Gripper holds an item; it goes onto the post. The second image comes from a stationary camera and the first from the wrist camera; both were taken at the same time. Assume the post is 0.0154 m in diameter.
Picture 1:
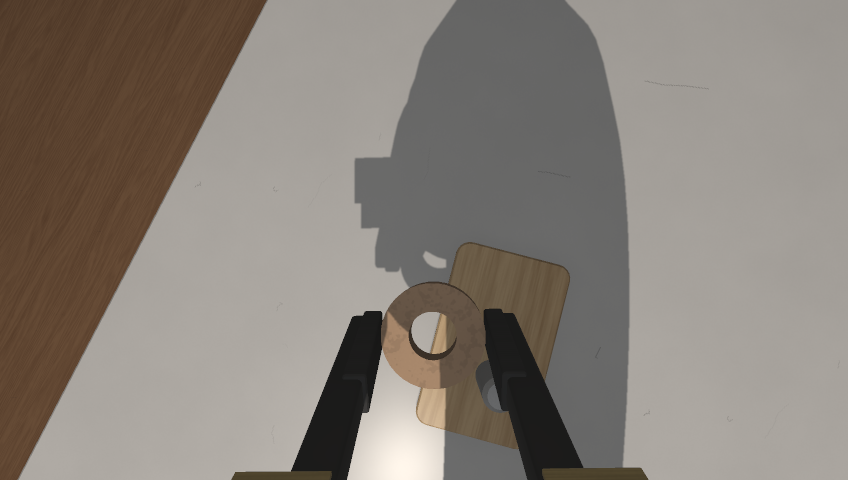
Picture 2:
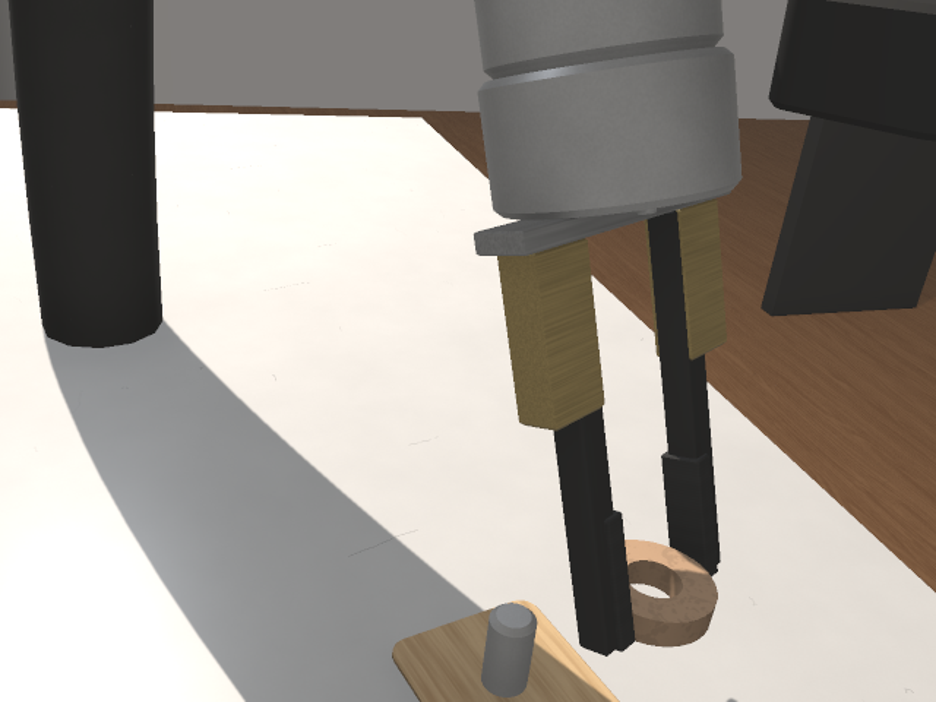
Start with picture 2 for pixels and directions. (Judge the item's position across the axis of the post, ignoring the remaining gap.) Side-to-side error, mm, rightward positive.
39.8 mm

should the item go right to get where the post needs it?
no

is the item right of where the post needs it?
yes

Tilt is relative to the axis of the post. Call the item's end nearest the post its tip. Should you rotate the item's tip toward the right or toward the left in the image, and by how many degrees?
Toward the right, 2.0°

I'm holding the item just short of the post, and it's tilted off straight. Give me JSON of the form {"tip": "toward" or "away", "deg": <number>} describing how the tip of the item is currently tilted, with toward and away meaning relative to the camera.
{"tip": "toward", "deg": 3.2}

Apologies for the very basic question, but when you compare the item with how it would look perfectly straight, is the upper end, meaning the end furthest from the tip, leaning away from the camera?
Yes
